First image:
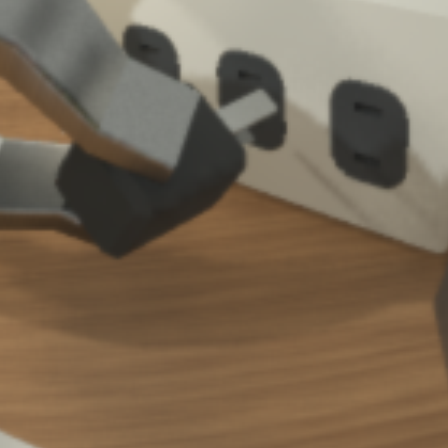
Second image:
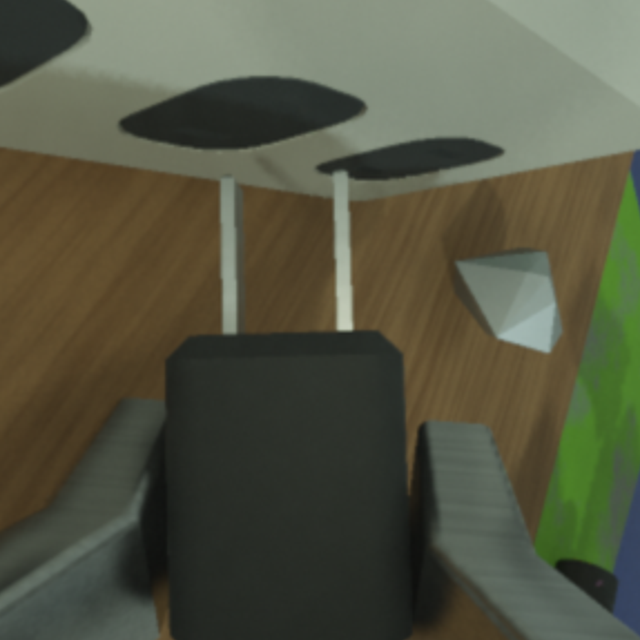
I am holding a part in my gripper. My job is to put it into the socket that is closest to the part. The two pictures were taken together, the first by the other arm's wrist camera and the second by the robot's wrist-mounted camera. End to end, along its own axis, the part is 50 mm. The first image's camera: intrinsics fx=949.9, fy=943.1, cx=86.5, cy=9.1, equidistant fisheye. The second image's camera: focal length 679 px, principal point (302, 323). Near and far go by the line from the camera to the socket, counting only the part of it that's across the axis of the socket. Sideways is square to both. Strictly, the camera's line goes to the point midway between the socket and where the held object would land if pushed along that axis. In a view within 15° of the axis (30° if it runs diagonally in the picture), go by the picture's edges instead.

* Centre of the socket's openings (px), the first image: (250, 101)
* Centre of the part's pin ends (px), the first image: (257, 115)
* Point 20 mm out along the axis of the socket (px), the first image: (197, 132)
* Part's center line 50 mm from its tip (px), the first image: (94, 196)
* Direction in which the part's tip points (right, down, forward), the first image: [0.77, -0.27, 0.57]
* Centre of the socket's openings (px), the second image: (240, 120)
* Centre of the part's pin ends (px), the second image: (286, 179)
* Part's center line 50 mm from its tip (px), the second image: (297, 619)
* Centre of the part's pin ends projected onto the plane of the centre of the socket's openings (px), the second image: (283, 130)
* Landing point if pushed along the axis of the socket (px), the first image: (272, 106)
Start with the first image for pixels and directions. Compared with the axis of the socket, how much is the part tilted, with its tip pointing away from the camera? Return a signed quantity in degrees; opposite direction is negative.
-2
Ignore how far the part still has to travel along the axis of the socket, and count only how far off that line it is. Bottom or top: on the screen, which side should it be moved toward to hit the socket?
top
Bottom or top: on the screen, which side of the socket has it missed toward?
bottom
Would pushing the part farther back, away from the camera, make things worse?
No
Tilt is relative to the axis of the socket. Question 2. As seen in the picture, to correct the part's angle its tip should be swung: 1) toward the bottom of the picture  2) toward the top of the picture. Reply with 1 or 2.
2
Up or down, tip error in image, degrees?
Down 3°
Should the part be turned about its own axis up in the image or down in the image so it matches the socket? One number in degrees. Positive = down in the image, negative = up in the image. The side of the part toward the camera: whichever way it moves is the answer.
-37
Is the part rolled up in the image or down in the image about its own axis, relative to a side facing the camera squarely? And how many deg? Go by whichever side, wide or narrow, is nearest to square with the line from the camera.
Up, 18°
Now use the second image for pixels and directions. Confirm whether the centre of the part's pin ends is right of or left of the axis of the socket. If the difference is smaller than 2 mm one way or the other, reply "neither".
Right
